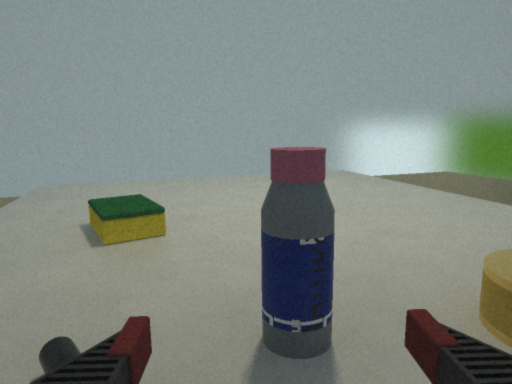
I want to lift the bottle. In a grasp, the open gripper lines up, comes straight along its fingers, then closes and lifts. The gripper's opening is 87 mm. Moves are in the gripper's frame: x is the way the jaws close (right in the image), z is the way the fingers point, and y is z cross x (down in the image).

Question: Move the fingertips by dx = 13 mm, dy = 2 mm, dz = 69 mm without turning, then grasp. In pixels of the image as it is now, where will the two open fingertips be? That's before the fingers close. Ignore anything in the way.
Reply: (209, 264) and (373, 260)

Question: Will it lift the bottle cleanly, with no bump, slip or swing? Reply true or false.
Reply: true

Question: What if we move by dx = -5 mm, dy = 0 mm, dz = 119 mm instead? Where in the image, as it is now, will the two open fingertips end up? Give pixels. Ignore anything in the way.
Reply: (190, 234) and (322, 231)
